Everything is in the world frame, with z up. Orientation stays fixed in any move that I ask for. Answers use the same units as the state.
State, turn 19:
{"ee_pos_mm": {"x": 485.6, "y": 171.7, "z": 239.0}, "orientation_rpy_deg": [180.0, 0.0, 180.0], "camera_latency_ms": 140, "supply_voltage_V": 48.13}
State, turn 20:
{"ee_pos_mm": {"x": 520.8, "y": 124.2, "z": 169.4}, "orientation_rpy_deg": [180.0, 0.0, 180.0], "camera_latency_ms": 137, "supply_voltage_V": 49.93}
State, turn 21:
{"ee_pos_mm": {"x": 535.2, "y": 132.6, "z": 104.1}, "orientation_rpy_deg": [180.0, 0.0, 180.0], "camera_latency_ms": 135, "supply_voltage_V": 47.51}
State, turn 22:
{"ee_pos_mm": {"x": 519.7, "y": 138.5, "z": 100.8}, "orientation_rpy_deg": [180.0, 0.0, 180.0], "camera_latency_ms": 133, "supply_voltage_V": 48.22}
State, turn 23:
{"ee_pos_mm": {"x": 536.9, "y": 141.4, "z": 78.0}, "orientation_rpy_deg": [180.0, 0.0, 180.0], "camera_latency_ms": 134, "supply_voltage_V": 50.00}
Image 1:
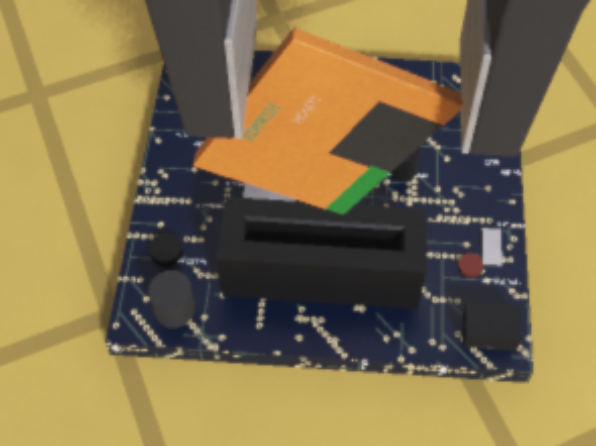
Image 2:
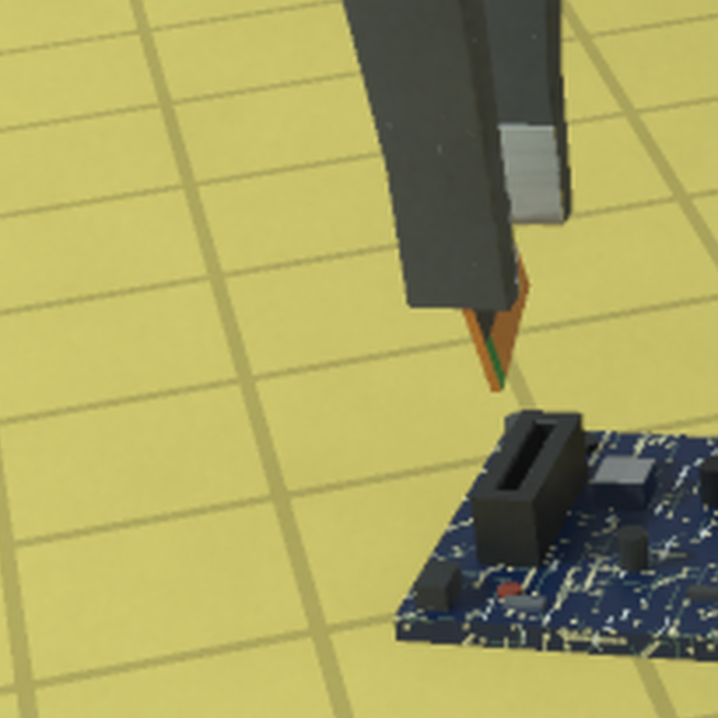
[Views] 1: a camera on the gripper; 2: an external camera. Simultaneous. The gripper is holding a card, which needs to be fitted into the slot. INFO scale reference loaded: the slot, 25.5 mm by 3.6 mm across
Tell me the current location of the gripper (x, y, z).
{"x": 536.9, "y": 141.4, "z": 78.0}

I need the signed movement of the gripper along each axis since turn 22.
{"x": 17.2, "y": 2.9, "z": -22.8}

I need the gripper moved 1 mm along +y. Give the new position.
{"x": 536.9, "y": 142.4, "z": 78.0}
